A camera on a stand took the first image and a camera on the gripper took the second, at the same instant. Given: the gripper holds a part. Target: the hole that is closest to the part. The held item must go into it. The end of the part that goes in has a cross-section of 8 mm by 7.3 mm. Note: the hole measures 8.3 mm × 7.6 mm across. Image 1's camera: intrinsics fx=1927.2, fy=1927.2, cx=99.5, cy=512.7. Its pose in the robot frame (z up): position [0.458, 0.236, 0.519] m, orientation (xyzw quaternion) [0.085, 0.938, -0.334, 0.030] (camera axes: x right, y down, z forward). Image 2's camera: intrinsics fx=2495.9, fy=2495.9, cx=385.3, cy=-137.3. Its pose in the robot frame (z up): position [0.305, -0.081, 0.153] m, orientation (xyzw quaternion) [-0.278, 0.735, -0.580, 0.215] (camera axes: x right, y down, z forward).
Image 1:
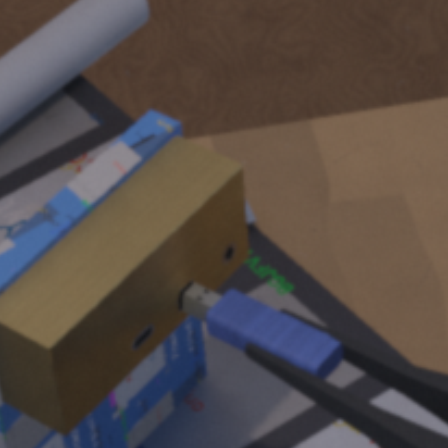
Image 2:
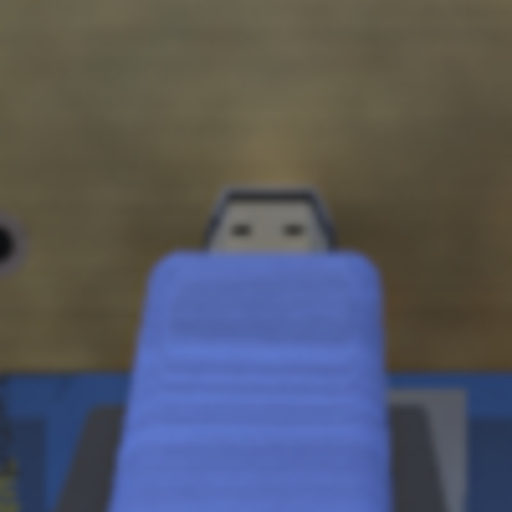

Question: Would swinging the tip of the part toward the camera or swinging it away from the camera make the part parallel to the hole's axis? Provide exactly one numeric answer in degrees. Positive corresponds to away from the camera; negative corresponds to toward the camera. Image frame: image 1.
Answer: 0
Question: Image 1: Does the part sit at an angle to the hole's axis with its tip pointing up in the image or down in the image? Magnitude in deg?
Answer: 0 deg
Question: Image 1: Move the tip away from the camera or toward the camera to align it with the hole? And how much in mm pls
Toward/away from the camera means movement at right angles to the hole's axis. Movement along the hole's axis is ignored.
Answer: 0.0 mm
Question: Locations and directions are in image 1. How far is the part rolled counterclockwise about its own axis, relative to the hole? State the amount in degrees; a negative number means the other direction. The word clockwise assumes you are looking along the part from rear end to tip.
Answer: 0
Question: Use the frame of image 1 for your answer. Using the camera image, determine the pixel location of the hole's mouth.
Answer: [186, 294]
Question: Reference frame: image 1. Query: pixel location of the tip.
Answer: [189, 296]
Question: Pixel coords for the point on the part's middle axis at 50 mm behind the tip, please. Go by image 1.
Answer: [319, 360]
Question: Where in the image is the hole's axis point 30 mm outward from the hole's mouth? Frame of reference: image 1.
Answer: [262, 332]
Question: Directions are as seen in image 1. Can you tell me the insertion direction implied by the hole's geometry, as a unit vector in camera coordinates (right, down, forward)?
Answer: [-0.77, -0.44, 0.47]
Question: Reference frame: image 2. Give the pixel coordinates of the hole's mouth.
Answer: [270, 243]
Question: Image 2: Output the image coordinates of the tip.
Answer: [269, 249]
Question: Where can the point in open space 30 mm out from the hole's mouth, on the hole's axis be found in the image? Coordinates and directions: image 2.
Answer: [257, 440]
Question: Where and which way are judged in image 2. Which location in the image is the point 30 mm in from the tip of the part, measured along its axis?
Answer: [257, 449]
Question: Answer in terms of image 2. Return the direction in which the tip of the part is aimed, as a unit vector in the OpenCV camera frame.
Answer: [-0.02, -0.24, 0.97]
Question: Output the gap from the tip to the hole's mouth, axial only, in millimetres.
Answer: 1.2 mm
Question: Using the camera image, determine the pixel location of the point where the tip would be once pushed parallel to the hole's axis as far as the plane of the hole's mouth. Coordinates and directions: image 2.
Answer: [270, 243]
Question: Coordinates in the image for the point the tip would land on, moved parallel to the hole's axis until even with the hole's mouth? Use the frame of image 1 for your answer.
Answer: [186, 294]
